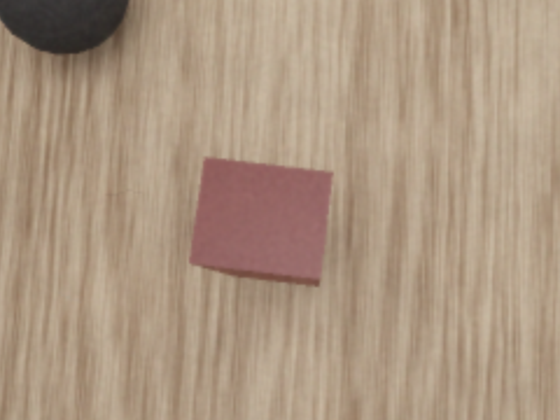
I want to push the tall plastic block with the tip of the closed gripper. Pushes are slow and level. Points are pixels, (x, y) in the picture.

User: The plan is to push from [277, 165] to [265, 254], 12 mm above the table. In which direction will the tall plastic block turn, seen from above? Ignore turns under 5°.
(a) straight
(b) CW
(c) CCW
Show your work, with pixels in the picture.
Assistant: In the picture, it goes mostly down.
The center of mass is at [272, 234]. Projected to the push's height, it's at [279, 244].
The push's line passes left of the center of mass.
Pushing down, left of the center of mass, turns it counterclockwise.
Answer: c
